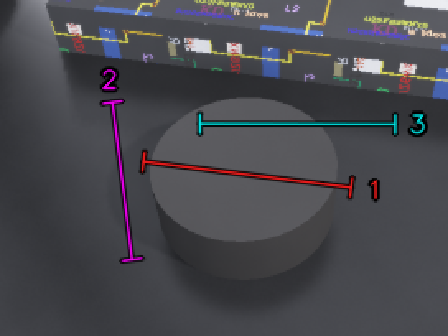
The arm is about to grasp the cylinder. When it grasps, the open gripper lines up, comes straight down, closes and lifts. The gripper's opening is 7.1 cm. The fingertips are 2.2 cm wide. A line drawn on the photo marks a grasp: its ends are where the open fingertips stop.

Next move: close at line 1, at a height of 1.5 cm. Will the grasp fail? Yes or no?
No
